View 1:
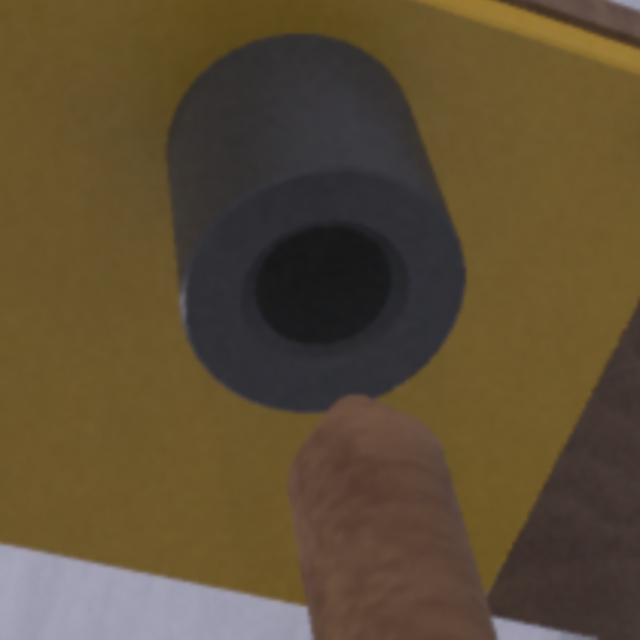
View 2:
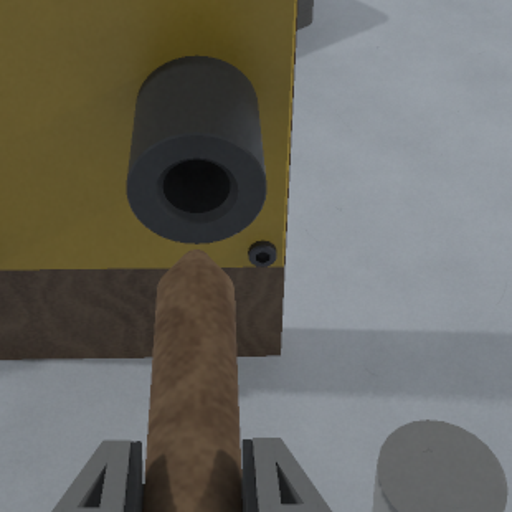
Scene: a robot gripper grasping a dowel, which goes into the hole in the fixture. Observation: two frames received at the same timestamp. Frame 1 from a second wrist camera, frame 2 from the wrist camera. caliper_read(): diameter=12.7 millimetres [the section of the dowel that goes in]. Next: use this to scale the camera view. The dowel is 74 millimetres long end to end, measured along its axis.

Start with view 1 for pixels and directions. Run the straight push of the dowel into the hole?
Yes. It's lined up and straight, so push it straight in.
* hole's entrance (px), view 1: [326, 294]
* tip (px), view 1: [353, 415]
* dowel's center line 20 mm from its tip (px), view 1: [392, 585]
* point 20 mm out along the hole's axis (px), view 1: [356, 429]
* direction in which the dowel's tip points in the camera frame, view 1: [-0.21, -0.36, 0.91]
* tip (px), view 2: [196, 258]
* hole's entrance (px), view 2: [196, 191]
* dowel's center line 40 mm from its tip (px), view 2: [193, 475]
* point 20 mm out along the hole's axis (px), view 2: [196, 266]
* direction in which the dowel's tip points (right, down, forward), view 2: [-0.01, -0.48, 0.88]
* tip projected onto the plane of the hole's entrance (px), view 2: [196, 191]
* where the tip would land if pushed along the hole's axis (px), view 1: [325, 294]
